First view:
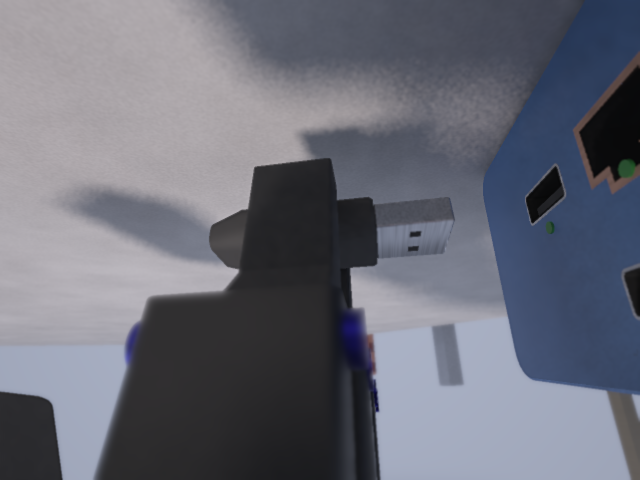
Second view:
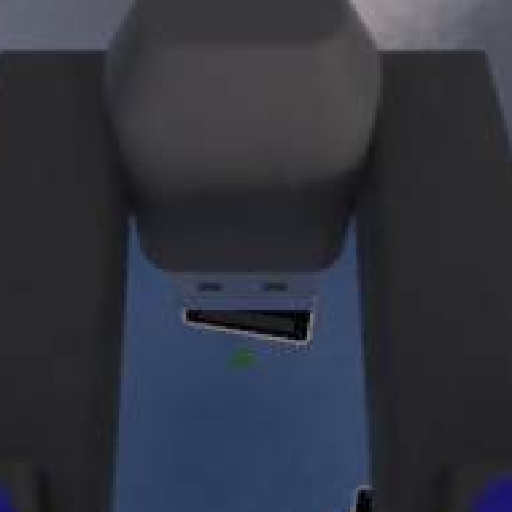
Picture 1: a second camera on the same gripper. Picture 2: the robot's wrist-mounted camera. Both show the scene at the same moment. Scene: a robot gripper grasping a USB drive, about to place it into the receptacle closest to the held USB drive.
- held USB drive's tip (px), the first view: (447, 227)
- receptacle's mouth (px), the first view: (543, 197)
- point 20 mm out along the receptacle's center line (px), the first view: (418, 208)
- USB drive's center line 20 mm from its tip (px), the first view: (329, 237)
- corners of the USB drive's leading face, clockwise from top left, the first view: (450, 195), (455, 220), (444, 254), (440, 232)
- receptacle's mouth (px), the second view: (249, 308)
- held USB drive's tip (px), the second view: (242, 286)
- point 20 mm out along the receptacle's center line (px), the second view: (250, 228)
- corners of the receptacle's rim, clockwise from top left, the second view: (194, 275), (313, 294), (306, 342), (184, 321)
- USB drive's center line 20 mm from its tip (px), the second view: (242, 182)
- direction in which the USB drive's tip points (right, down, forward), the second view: [0.00, 0.49, 0.87]
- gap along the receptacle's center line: 15.8 mm
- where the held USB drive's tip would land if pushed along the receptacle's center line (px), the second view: (242, 342)
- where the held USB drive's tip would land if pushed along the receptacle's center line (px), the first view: (548, 218)
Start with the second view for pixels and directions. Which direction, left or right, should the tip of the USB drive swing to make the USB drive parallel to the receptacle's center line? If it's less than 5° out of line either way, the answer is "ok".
ok
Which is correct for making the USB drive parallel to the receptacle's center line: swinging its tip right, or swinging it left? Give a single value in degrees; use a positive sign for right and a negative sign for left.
0.0
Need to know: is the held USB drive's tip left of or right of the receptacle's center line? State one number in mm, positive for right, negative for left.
-0.7
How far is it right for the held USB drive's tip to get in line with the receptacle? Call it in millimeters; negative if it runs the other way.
0.7
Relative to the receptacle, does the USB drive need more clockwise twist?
Yes.
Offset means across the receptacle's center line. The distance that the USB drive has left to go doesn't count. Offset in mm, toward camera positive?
3.7 mm
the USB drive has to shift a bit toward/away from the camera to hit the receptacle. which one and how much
away, 3.7 mm
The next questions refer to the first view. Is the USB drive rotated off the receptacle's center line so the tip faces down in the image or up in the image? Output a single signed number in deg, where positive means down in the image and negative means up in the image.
0.0
